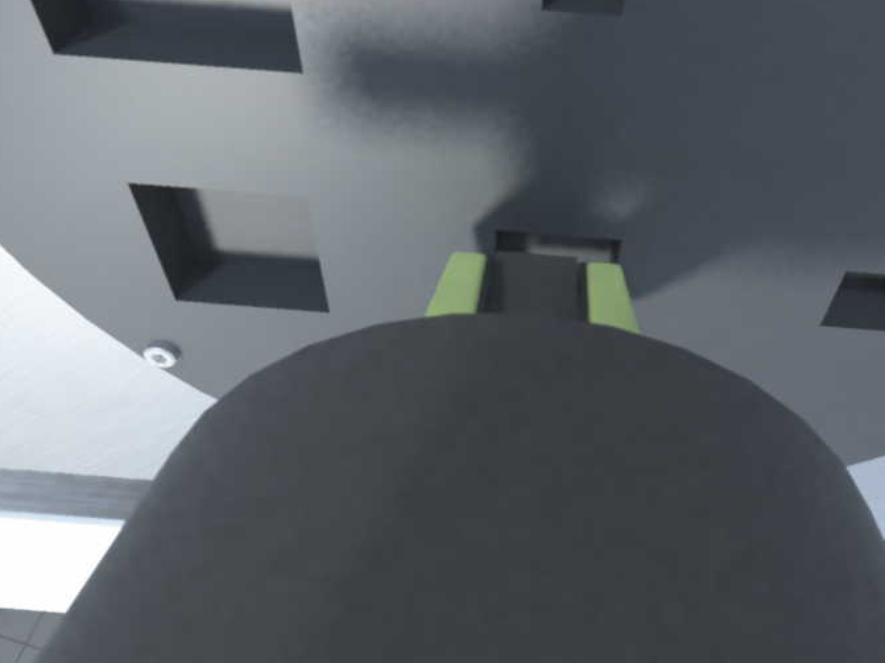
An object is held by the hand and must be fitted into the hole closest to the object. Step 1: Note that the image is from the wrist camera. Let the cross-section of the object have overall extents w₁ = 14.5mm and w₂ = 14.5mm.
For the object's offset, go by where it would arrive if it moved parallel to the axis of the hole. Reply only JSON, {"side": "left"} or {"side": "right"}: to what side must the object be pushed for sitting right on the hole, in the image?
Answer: {"side": "right"}
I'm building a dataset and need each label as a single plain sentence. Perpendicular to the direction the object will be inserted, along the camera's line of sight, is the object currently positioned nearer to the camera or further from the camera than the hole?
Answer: It is positioned further from the camera.
